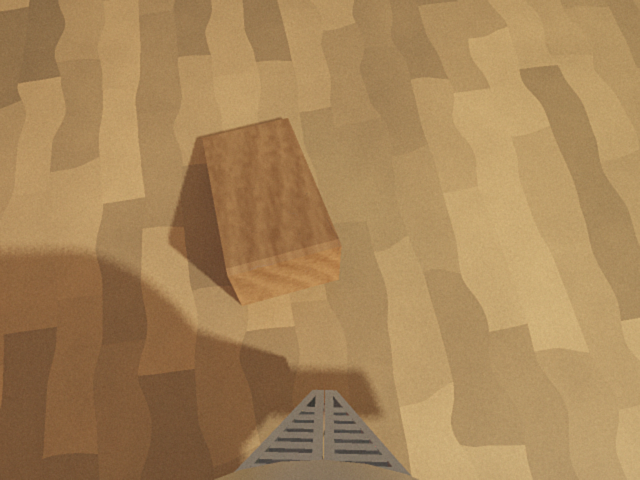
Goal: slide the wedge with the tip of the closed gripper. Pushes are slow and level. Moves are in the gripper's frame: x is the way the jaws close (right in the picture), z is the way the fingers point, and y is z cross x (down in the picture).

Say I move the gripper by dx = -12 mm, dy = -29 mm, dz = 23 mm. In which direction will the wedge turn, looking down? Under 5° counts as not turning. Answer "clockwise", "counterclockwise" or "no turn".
no turn

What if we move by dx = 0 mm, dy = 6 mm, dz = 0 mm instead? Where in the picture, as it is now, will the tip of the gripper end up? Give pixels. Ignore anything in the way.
(323, 424)

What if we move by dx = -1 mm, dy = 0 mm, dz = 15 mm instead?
(321, 369)
